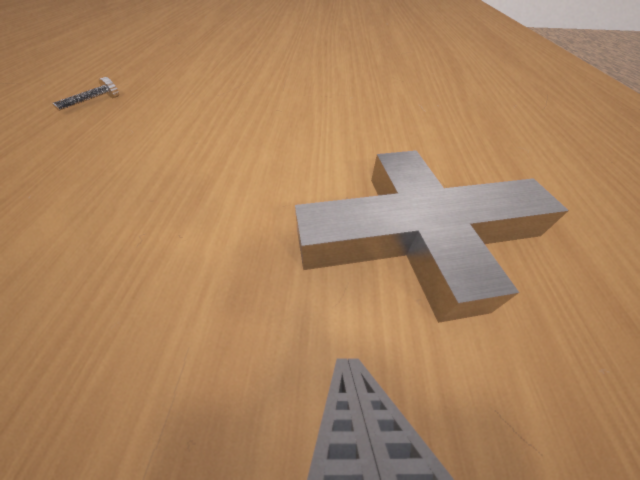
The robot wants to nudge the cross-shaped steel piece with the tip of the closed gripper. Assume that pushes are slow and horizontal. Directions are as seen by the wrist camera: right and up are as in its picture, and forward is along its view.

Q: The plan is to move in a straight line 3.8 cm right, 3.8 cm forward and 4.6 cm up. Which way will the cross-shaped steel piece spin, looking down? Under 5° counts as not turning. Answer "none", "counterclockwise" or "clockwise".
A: none
